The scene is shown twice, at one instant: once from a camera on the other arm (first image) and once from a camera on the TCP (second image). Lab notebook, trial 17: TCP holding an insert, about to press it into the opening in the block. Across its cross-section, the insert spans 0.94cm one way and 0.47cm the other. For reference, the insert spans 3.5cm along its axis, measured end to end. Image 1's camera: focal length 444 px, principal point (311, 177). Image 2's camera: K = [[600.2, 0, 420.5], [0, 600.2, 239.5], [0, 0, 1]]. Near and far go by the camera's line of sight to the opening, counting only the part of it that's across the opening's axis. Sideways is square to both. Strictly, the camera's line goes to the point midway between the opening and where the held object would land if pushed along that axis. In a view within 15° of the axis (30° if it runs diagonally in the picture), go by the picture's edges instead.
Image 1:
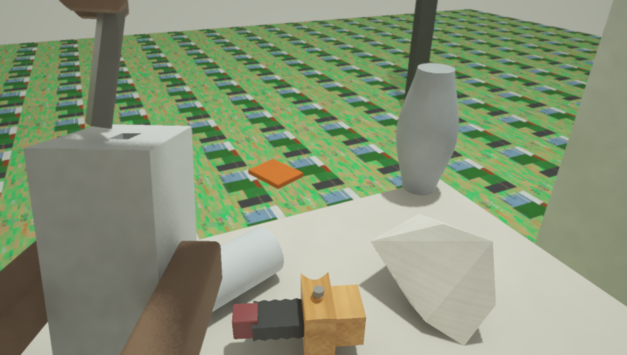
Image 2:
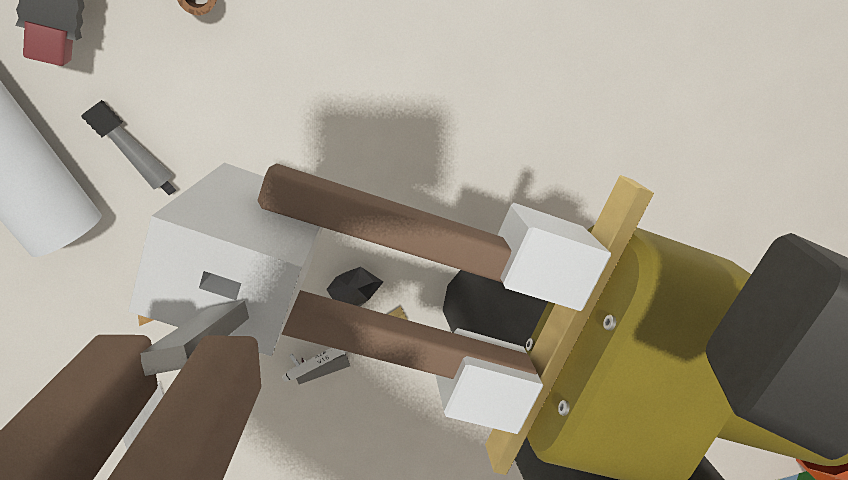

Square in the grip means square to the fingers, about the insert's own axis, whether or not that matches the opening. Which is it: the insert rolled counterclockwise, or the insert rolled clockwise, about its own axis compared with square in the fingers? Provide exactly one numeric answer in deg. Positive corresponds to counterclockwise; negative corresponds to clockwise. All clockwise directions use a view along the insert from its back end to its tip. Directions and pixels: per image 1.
13
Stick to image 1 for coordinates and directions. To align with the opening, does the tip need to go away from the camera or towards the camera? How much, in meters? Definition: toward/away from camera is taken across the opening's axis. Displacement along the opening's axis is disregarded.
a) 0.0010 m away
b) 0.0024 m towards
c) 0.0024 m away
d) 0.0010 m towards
c
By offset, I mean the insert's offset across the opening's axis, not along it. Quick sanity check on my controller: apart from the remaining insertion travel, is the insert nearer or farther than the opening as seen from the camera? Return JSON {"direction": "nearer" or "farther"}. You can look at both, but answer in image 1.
{"direction": "nearer"}
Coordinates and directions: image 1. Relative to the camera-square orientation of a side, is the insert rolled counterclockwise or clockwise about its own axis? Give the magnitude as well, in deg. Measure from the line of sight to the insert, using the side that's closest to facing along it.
Counterclockwise, 9 degrees
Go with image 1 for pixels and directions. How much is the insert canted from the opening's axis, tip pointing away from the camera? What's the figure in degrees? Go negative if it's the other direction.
-4
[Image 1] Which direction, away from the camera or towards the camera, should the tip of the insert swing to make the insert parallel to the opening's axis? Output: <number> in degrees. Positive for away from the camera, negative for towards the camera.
4
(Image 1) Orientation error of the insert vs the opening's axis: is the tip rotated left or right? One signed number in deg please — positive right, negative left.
-11
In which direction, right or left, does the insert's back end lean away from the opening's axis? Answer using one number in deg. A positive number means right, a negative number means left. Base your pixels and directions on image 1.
11
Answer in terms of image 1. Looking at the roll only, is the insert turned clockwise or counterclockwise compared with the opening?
Counterclockwise
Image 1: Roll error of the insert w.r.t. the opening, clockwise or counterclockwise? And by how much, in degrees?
Counterclockwise, 33 degrees
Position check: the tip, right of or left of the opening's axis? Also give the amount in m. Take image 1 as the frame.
Left, 0.0061 m
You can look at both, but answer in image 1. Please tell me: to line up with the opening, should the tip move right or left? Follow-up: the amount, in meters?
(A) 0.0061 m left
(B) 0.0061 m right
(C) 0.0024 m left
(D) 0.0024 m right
B
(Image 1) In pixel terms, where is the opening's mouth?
(125, 136)
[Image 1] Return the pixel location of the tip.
(98, 125)
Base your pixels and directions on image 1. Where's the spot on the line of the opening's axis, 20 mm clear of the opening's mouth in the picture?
(118, 57)
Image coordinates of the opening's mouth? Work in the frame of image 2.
(220, 285)
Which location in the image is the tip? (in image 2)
(229, 312)
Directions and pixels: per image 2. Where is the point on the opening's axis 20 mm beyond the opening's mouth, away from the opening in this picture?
(193, 322)
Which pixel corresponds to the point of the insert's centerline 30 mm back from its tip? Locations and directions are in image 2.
(175, 352)
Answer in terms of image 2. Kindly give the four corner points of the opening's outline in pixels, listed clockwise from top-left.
(203, 270), (241, 283), (236, 300), (198, 288)
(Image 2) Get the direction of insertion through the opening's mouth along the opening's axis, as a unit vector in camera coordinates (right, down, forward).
[-0.01, -0.34, 0.94]
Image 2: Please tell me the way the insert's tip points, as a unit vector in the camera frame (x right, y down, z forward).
[0.06, -0.15, 0.99]
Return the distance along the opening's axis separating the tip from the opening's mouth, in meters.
0.0033 m
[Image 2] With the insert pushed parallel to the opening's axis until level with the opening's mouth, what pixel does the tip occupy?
(233, 306)
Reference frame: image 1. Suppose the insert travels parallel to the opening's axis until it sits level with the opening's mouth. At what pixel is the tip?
(99, 138)
